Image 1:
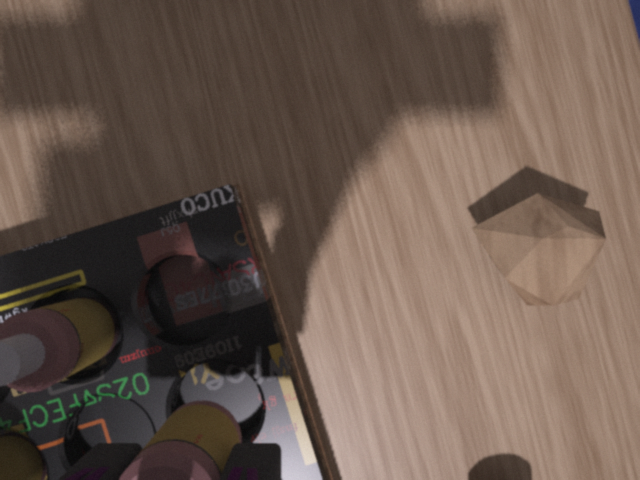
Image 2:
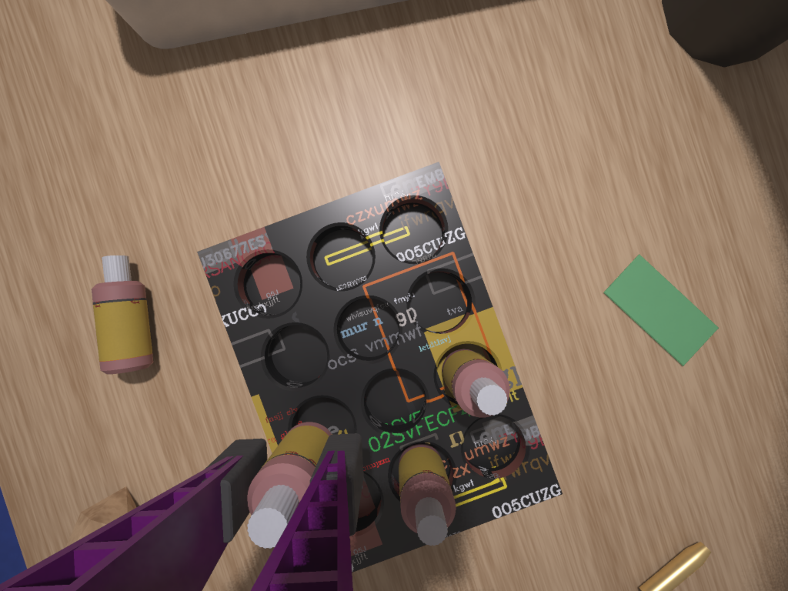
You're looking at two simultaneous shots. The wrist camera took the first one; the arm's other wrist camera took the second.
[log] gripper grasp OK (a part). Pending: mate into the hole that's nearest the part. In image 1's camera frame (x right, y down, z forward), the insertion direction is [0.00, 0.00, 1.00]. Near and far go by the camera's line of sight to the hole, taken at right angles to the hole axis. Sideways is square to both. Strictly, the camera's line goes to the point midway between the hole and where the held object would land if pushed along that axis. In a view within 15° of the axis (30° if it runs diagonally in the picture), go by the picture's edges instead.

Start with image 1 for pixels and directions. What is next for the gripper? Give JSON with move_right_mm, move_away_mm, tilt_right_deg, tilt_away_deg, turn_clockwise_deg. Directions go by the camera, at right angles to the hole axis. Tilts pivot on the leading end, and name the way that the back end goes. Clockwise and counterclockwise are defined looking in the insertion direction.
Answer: {"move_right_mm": -1.1, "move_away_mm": -0.4, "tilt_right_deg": 0, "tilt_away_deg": 0, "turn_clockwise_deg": 0}
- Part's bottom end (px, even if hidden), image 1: [203, 437]
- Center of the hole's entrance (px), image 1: [215, 408]
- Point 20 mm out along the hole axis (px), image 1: [202, 431]
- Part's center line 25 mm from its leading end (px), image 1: [181, 476]
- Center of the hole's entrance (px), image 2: [322, 429]
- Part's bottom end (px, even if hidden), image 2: [310, 447]
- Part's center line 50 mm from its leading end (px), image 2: [270, 522]
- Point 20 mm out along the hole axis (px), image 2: [313, 447]
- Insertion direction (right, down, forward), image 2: [0.00, 0.00, 1.00]
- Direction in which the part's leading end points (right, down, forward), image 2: [0.01, 0.00, 1.00]
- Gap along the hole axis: 21.9 mm
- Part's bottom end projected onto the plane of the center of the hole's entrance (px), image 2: [320, 427]
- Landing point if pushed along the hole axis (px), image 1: [218, 411]

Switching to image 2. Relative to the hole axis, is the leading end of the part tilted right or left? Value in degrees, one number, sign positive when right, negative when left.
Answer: 0.2

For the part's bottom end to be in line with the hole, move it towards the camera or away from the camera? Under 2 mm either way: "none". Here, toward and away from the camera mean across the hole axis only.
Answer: none

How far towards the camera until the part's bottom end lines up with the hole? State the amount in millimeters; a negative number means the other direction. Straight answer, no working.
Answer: -0.4
